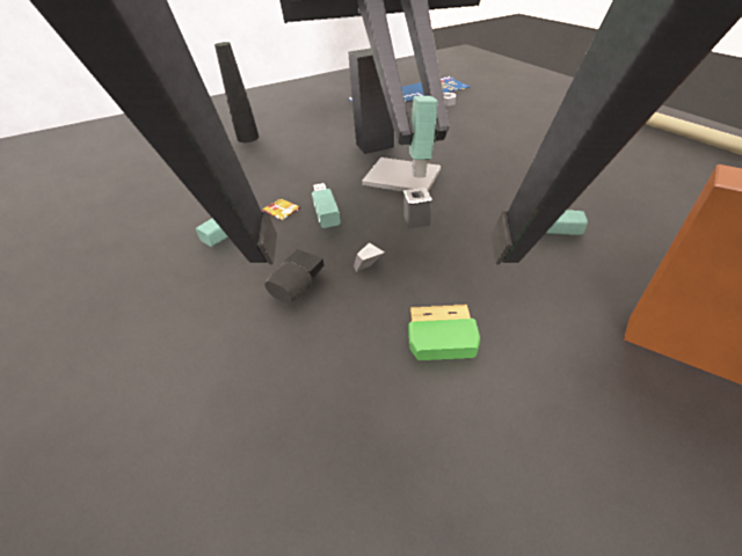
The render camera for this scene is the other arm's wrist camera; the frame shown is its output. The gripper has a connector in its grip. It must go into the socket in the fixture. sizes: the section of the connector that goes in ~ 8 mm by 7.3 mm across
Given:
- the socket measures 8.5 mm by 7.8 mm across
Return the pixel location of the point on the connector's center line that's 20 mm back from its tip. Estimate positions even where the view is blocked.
[421, 142]
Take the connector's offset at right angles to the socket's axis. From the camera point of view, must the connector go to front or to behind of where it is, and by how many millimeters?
To behind, 6.2 mm
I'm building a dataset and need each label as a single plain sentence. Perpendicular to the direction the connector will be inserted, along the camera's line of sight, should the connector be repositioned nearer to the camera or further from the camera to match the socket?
It should be repositioned further from the camera.
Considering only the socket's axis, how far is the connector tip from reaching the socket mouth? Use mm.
17.3 mm
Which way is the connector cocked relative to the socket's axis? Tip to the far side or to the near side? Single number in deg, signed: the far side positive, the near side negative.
-8
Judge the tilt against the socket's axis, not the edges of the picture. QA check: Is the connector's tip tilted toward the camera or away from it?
The tip is tilted 8° toward the camera.
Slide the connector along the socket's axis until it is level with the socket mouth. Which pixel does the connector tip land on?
[417, 199]
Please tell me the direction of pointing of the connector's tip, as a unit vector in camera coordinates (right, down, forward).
[-0.03, 0.82, 0.57]
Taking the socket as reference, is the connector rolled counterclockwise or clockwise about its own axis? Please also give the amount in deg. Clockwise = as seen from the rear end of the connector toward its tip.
Unclear from this view: somewhere between 26° clockwise and 16° counterclockwise. I'd look again from closer, or from another side.
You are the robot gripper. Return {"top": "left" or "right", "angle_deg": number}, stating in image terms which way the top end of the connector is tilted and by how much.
{"top": "right", "angle_deg": 4}
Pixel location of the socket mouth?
[417, 194]
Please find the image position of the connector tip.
[418, 175]
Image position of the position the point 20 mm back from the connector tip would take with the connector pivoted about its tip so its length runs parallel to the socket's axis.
[419, 144]
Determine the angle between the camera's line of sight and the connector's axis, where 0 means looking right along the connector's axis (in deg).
69
